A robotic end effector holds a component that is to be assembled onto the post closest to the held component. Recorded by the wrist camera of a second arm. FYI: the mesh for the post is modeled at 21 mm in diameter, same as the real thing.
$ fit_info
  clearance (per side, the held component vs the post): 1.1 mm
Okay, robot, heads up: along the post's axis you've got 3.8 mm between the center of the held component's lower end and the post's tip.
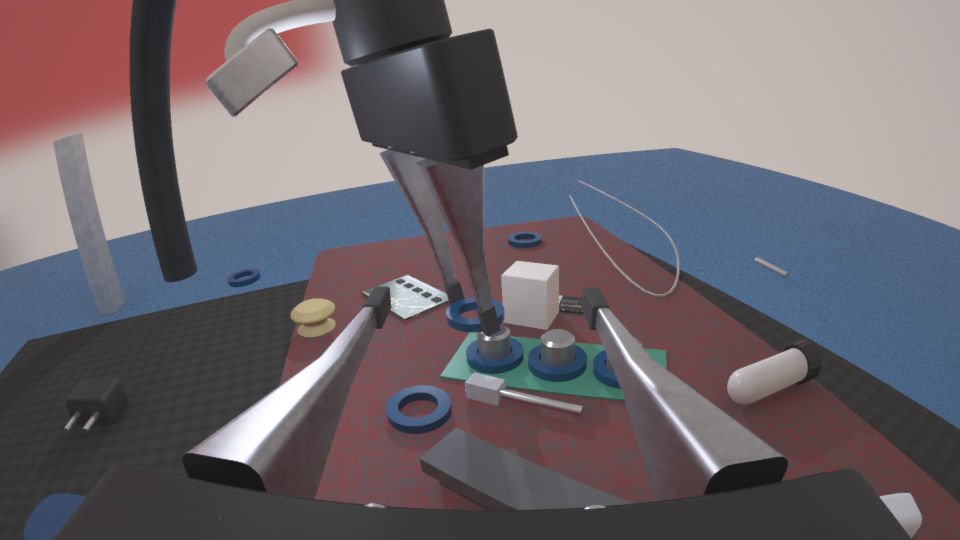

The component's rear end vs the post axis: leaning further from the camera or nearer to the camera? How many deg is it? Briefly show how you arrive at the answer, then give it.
If it were straight, the component would be seen about 62° from end-on
It's seen about 62° from end-on
Its rear end leans 62 - 62 = 0°
Answer: 0°
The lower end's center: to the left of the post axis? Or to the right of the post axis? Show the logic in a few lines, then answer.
Lower end at (475, 318), post at (493, 329)
Gap along the axis ≈ 3.8 mm
Pushed straight on, it lands at (476, 323)
Its miss has a component of 16.7 px to the left
Scale that way ≈ 1.57 px/mm
Offset = 16.7 / 1.57 = 10.6 mm
Answer: left
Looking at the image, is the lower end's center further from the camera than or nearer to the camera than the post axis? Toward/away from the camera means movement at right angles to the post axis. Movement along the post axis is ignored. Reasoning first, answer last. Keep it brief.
Lower end at (475, 318), post at (493, 329)
Gap along the axis ≈ 3.8 mm
Pushed straight on, it lands at (476, 323)
Its miss has a component of 7.3 px further from the camera
Scale that way ≈ 0.77 px/mm
Offset = 7.3 / 0.77 = 9.5 mm
Answer: further
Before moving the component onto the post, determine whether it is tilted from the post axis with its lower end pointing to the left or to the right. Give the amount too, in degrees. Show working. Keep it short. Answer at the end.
Lower end at (475, 318)
10 mm back along its center line: (474, 304)
If it were straight, that would be at (474, 304)
The difference has a component of 0.0 px to the left
At about 1.58 px/mm, that's 0.0 / 1.58 = 0.0 mm
Its rear end leans asin(0.0 / 10) = 0° that way
Answer: 0°
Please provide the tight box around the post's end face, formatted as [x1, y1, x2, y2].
[480, 322, 506, 336]
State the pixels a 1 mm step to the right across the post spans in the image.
1.6
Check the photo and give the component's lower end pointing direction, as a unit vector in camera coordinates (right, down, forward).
[0.07, 0.92, 0.38]
